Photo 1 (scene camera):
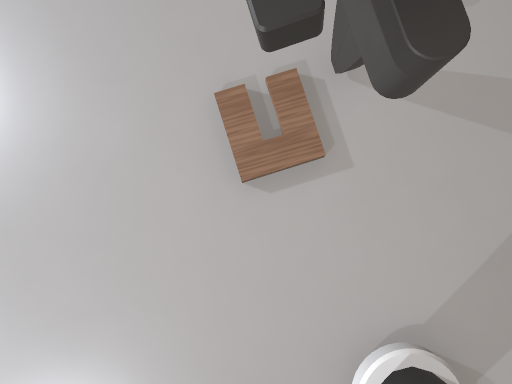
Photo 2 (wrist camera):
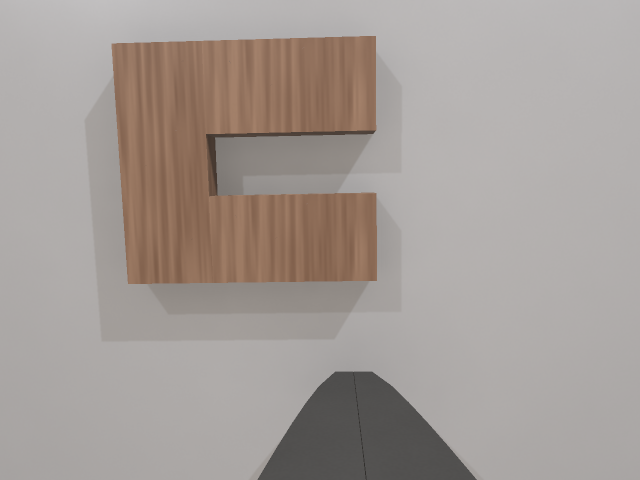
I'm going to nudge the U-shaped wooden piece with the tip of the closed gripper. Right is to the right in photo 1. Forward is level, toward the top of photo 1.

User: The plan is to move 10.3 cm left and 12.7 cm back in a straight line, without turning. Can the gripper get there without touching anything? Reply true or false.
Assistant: false
